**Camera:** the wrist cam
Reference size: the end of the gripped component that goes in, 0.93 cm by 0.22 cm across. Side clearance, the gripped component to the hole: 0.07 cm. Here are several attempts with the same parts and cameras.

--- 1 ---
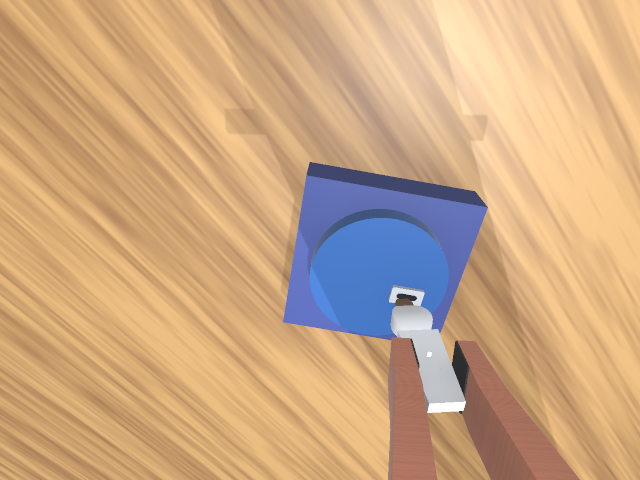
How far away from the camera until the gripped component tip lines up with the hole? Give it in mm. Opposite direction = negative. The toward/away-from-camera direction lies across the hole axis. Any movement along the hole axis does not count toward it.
-0.7
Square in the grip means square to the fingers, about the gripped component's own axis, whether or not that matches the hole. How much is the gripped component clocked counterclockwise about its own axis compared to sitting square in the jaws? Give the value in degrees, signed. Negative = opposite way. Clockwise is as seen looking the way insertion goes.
0
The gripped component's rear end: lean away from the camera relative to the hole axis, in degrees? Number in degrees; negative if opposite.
4
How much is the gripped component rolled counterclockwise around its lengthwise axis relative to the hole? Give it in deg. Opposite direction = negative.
9
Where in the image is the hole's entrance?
[406, 297]
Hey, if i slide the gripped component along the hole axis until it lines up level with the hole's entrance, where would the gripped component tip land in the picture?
[402, 299]

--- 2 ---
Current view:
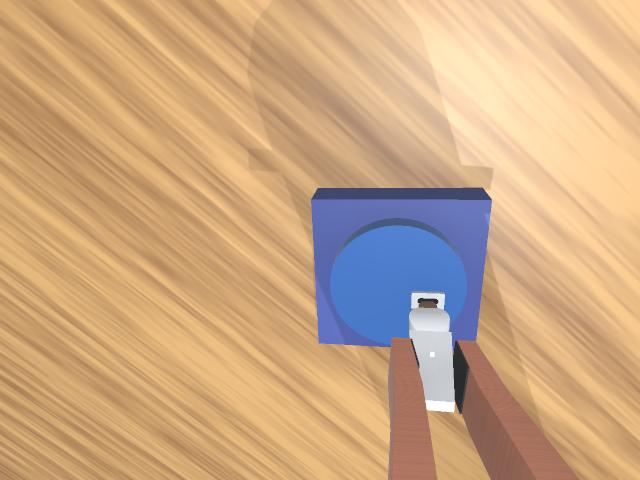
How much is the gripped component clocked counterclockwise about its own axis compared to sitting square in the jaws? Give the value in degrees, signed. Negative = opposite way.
6
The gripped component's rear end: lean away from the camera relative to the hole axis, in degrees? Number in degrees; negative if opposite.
4
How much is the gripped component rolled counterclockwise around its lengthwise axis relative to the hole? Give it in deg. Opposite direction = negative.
2
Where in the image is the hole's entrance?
[427, 301]
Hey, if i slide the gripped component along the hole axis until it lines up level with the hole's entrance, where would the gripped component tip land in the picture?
[427, 301]

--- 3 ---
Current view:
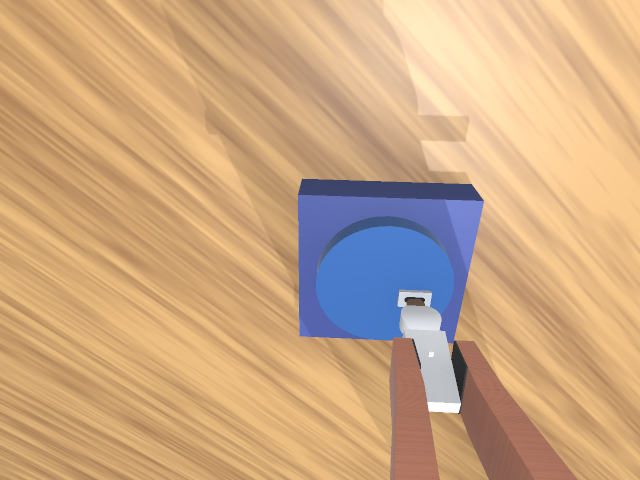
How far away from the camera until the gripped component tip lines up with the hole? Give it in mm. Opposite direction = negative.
0.0
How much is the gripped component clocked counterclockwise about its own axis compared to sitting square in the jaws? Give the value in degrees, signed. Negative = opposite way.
0
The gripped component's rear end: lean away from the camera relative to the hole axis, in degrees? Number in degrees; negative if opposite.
0
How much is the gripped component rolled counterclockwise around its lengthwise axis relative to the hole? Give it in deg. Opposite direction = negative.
0
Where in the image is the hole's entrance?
[414, 299]
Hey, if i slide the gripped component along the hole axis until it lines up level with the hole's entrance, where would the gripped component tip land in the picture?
[414, 299]

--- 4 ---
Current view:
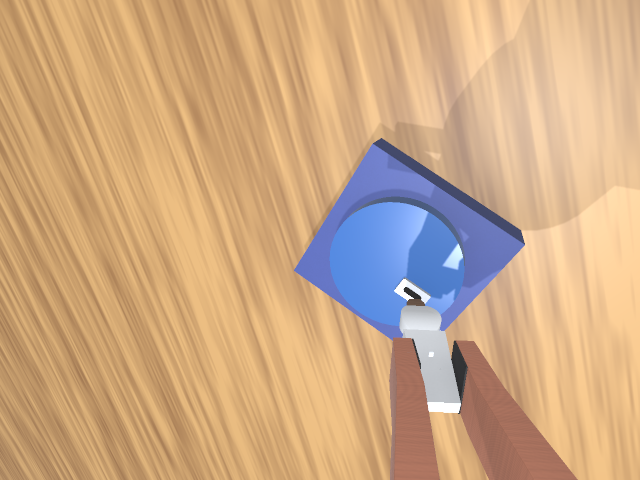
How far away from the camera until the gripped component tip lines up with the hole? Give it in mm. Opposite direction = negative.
-0.9
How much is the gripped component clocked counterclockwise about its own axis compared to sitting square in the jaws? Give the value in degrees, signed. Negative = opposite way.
0
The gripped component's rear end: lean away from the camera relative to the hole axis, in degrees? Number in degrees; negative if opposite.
5
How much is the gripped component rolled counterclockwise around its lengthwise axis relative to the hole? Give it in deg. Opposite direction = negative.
28
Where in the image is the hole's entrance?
[412, 294]
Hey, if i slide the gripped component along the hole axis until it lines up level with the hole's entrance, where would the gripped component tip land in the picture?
[415, 296]

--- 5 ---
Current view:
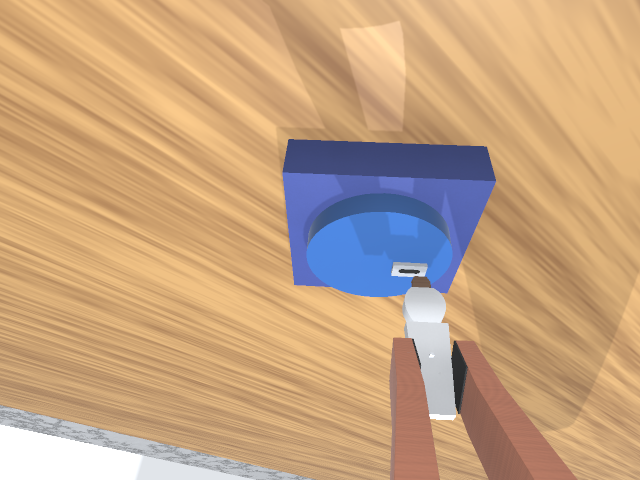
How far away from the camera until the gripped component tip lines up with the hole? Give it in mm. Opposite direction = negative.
-1.3
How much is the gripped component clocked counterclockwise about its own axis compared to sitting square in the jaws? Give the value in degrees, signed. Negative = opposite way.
0
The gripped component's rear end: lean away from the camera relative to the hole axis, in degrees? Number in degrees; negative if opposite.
-3
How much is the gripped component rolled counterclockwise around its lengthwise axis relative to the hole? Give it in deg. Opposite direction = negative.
0
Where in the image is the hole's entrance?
[409, 271]
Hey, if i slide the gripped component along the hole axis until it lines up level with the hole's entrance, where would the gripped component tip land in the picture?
[419, 272]

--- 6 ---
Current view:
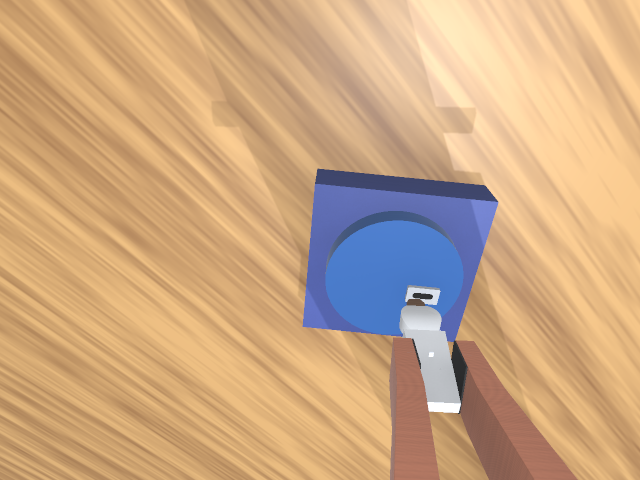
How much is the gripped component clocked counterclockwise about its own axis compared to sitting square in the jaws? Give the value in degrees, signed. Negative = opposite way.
0
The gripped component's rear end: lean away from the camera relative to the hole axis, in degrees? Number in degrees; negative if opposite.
0
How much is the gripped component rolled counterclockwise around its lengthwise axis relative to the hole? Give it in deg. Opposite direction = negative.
4
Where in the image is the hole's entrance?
[422, 296]
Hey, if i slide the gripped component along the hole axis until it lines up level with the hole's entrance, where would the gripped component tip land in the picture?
[413, 297]

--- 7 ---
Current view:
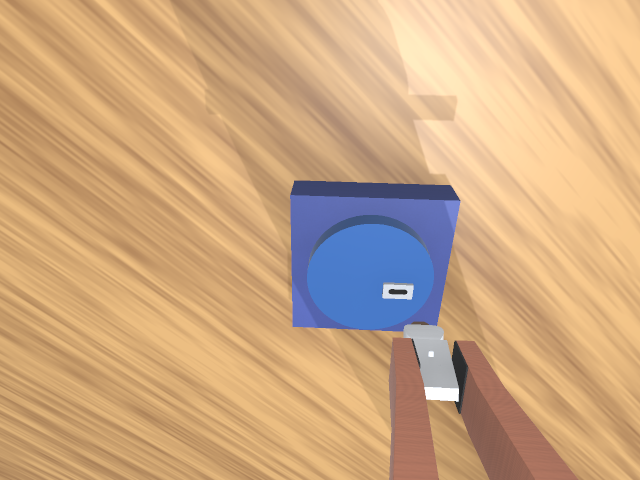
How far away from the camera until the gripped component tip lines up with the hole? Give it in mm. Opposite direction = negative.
-7.8
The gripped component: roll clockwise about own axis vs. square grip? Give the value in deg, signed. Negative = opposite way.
-2
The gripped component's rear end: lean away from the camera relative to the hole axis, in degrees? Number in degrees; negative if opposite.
-17
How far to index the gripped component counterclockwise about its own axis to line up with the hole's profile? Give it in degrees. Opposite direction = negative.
-3
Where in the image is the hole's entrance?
[397, 291]
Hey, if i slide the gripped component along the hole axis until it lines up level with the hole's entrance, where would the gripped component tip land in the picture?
[413, 300]

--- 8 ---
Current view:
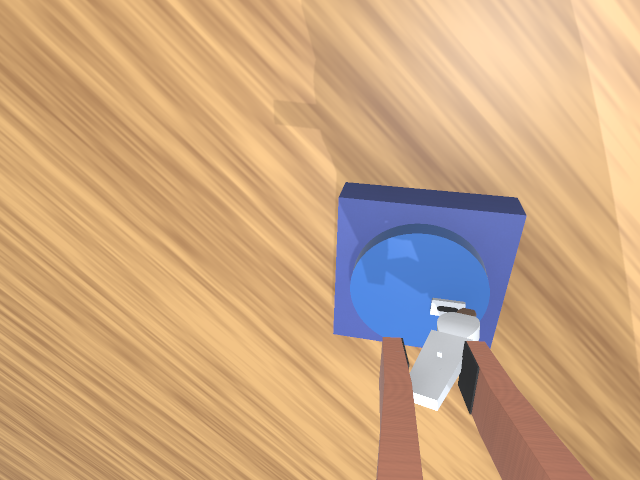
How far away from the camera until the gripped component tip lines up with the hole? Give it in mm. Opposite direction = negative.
1.1
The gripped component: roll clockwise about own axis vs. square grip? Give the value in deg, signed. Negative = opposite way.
-9
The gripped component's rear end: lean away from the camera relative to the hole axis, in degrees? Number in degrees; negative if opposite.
-6
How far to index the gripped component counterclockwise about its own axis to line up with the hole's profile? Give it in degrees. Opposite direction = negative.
-9
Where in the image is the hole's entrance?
[447, 309]
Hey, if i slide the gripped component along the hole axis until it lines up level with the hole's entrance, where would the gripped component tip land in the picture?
[468, 306]
